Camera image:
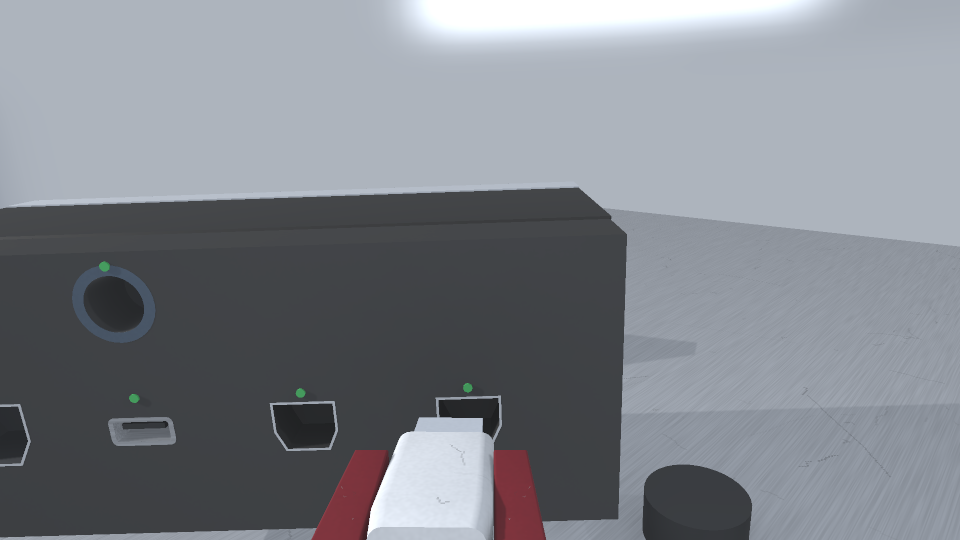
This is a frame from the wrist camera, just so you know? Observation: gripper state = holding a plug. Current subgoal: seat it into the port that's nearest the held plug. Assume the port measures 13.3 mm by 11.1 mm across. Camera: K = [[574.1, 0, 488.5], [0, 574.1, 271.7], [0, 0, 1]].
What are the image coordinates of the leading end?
(451, 442)

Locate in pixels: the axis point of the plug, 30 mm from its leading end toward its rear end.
(435, 528)

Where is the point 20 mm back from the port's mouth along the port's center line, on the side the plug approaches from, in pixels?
(466, 476)

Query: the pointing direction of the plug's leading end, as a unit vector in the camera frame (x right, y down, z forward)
[0.02, -0.14, 0.99]

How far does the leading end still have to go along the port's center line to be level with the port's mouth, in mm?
11 mm

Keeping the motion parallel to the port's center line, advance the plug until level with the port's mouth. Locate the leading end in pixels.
(454, 414)

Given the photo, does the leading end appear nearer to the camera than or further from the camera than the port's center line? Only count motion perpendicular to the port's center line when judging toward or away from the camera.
nearer

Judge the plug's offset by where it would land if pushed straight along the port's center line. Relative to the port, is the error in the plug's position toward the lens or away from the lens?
Toward the lens

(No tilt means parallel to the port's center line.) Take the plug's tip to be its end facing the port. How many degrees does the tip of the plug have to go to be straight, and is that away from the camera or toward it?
8°, toward the camera

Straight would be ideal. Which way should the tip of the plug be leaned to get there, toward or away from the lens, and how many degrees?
Toward the lens, 8°

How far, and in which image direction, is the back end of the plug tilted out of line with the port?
2° to the left

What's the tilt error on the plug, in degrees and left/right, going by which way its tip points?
2° right

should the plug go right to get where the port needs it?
yes

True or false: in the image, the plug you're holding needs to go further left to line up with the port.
False
